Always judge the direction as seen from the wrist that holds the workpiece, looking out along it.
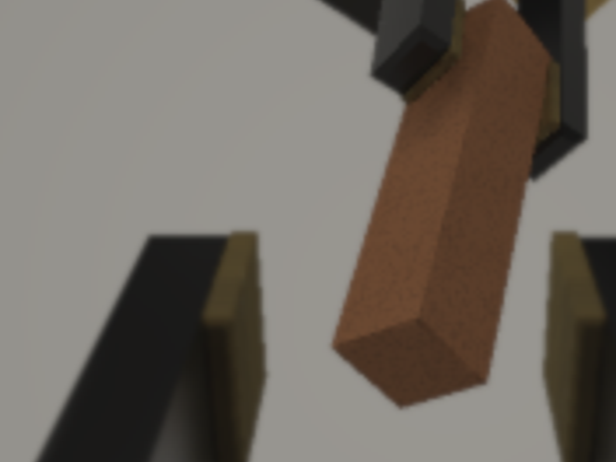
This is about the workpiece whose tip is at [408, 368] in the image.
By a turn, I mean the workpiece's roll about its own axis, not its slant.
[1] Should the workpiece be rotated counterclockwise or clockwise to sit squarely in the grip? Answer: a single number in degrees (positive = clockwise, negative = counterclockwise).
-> 15
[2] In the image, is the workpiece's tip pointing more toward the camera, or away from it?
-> Toward
